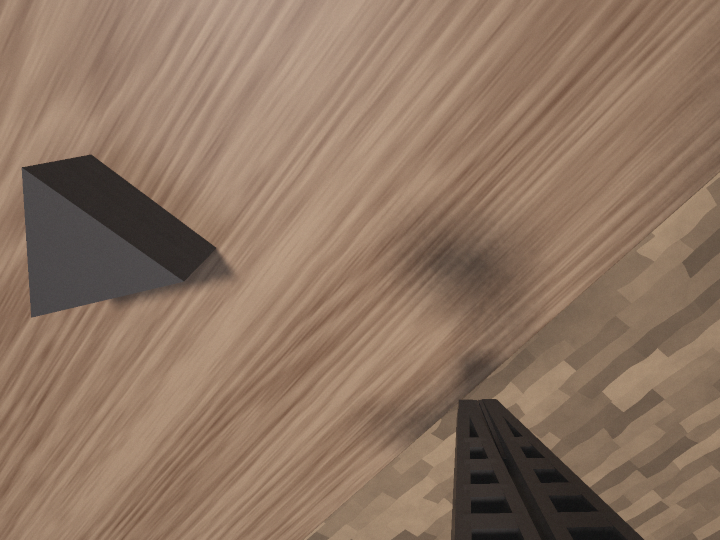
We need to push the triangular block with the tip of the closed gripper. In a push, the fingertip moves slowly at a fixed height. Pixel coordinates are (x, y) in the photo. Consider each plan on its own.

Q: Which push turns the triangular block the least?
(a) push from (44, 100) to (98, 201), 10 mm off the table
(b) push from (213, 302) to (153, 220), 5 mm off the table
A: (a)

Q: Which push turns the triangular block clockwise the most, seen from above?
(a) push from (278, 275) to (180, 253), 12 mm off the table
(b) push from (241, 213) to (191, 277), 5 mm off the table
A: (b)
